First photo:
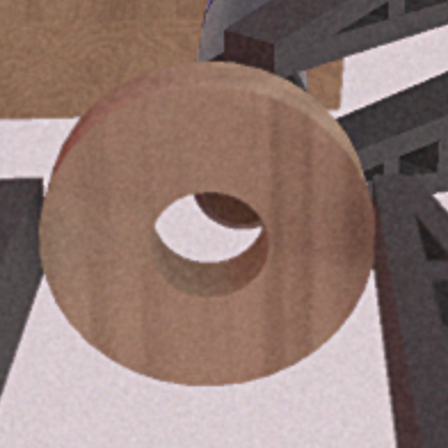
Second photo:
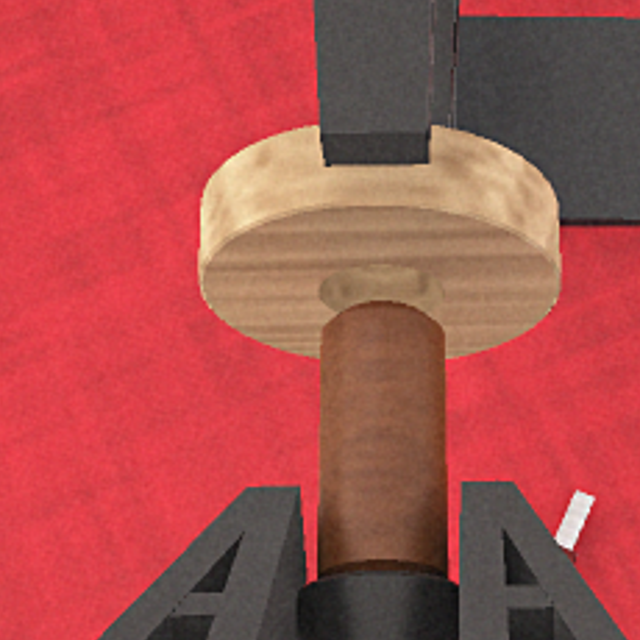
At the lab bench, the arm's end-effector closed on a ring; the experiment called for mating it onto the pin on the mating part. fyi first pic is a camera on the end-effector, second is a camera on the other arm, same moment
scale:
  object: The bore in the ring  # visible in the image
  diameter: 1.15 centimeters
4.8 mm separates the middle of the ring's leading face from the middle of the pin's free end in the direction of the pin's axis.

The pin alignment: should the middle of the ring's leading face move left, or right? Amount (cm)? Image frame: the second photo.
right, 0.01 cm
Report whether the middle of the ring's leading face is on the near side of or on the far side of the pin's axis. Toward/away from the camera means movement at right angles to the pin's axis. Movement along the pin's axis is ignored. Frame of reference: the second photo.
far side
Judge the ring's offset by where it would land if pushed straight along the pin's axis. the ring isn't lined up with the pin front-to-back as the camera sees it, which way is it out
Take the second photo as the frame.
back, away from the camera
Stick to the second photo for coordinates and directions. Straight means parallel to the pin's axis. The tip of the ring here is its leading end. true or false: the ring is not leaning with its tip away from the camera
false
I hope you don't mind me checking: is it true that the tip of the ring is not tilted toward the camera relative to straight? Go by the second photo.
Yes
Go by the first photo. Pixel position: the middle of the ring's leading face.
(209, 212)
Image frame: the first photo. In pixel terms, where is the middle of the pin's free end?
(241, 190)
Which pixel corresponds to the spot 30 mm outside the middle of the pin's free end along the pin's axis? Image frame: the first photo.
(229, 337)
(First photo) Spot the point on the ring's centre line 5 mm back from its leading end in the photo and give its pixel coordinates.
(209, 234)
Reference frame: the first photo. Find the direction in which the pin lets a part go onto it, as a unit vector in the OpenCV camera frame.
[-0.02, -0.45, 0.89]
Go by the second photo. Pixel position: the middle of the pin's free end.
(383, 323)
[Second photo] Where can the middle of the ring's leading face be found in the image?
(381, 294)
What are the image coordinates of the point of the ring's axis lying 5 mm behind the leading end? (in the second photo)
(381, 244)
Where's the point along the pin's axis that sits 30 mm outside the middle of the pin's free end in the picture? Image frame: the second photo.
(383, 40)
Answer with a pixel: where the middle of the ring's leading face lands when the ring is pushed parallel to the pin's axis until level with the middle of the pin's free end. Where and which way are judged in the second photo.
(381, 340)
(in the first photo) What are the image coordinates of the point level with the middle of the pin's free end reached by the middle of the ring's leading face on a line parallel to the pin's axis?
(211, 193)
